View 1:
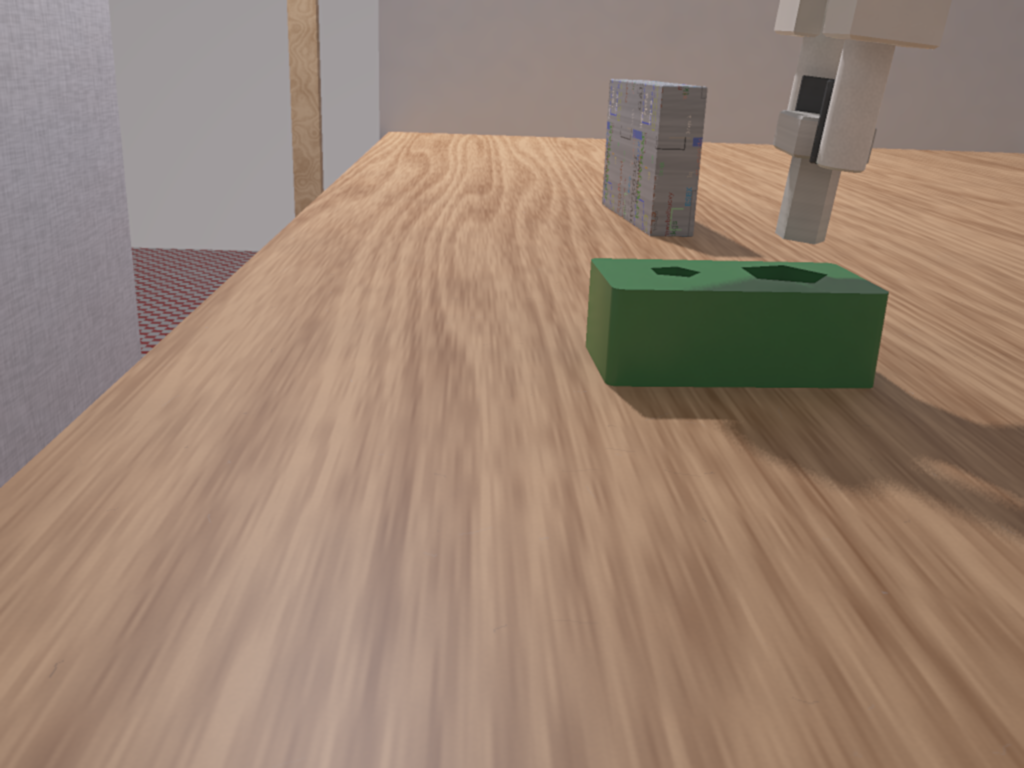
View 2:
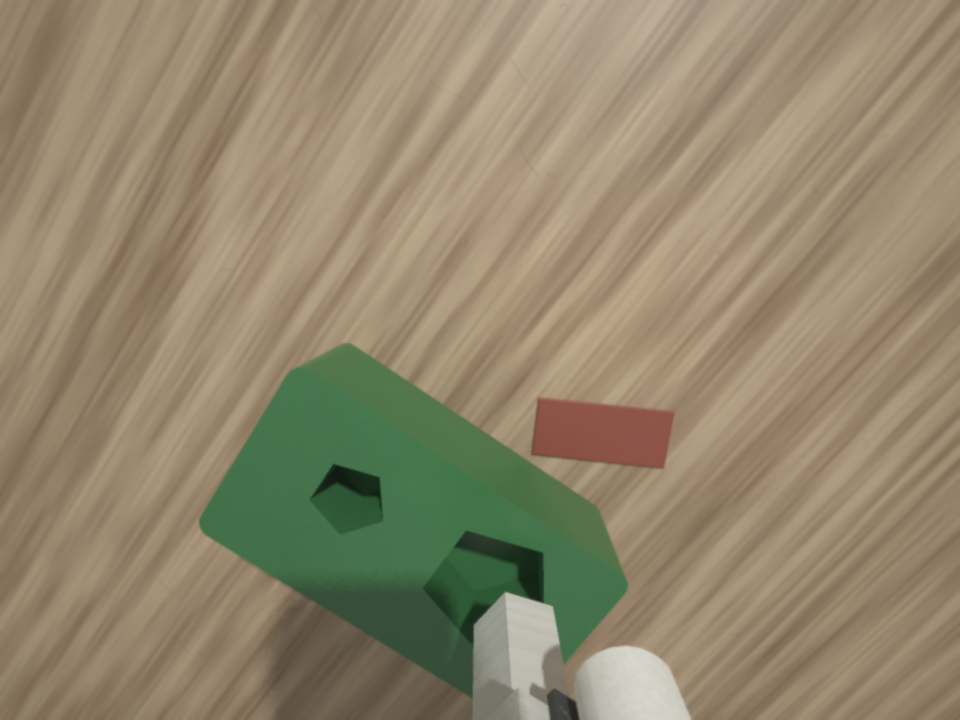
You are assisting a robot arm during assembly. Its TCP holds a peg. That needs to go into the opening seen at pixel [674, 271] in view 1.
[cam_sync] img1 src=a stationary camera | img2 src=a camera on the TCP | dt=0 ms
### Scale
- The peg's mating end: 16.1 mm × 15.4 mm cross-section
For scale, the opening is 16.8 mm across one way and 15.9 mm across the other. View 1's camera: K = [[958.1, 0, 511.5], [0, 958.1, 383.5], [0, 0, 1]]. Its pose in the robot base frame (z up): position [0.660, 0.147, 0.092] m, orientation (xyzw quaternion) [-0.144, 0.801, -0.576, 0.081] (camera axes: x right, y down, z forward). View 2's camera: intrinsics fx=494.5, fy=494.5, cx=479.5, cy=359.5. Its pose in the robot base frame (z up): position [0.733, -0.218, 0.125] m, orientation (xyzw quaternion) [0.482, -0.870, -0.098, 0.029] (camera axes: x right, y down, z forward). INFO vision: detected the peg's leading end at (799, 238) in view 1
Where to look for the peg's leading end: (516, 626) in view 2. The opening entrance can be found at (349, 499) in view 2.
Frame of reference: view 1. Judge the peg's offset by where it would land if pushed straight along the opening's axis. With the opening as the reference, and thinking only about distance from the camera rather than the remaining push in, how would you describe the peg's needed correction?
Closer to the camera
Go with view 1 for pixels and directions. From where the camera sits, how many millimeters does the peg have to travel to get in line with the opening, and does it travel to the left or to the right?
38.5 mm, to the left
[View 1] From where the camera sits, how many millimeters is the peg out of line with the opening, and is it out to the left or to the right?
38.5 mm, to the right
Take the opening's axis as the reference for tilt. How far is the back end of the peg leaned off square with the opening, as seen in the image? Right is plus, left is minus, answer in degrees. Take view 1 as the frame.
5.2°
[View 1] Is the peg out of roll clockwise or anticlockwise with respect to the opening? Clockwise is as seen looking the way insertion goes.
clockwise
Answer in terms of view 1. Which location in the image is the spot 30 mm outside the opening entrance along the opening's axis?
(683, 178)
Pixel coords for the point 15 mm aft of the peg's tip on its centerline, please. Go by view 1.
(809, 193)
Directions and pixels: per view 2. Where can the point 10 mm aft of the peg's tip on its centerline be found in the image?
(520, 670)
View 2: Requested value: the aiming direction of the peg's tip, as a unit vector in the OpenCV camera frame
[0.00, -0.28, 0.96]
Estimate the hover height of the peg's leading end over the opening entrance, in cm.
1.12 cm
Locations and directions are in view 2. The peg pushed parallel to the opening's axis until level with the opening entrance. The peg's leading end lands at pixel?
(515, 589)
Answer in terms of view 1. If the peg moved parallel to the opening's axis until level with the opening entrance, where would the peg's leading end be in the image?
(795, 271)
